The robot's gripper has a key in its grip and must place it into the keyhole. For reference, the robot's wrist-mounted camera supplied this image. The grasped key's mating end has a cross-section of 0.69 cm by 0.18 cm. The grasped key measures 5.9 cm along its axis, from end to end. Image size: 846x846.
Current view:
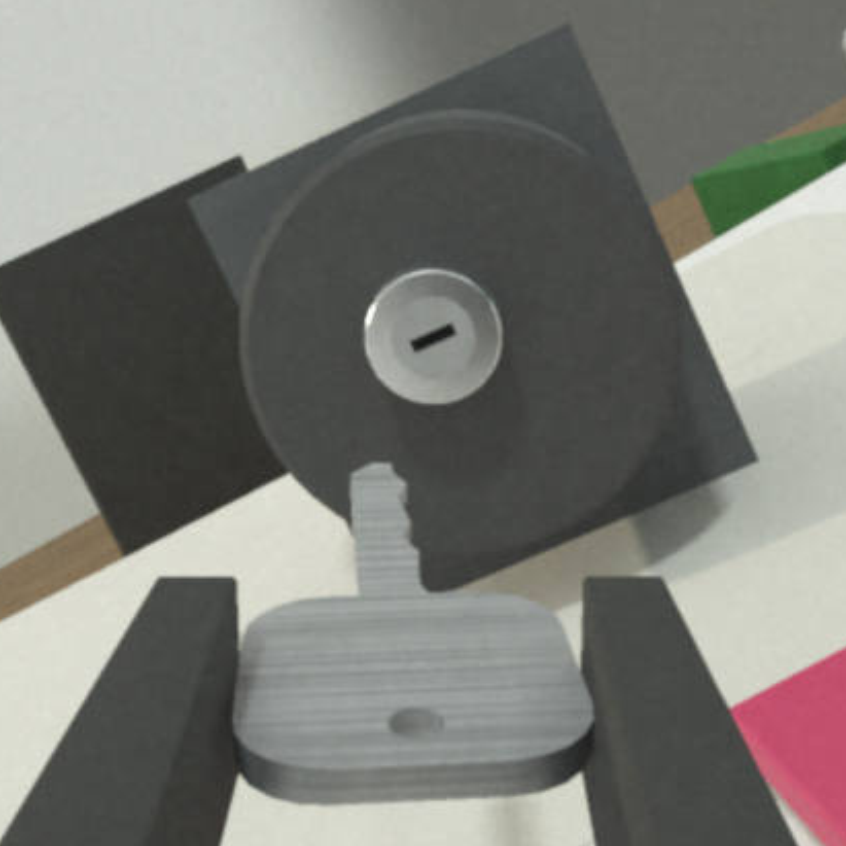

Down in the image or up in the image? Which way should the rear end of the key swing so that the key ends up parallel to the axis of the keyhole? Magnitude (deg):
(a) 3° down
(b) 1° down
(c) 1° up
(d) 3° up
d
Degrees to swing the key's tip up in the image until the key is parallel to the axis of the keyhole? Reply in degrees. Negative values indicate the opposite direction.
-3
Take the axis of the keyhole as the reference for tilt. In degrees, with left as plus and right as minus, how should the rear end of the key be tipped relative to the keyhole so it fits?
+7°
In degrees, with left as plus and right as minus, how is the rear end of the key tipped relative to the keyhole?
-7°
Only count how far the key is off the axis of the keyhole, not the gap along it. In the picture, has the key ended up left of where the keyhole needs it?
Yes
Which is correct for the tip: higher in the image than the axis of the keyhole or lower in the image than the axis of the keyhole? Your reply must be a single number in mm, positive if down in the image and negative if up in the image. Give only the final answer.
2.5
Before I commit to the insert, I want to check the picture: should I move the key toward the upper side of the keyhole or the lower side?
Move it toward the upper side in the picture.
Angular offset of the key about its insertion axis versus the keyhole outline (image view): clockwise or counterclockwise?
clockwise
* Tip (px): (381, 471)
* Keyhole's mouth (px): (433, 337)
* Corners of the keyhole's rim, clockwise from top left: (409, 341), (451, 322), (457, 334), (414, 353)
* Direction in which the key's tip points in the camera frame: [-0.09, -0.23, 0.97]
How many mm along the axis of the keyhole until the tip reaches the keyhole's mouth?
Hard to tell from nearly end-on: about 57 to 78 mm. A look from the side would help.
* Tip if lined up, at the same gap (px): (415, 449)
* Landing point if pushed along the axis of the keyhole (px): (408, 354)
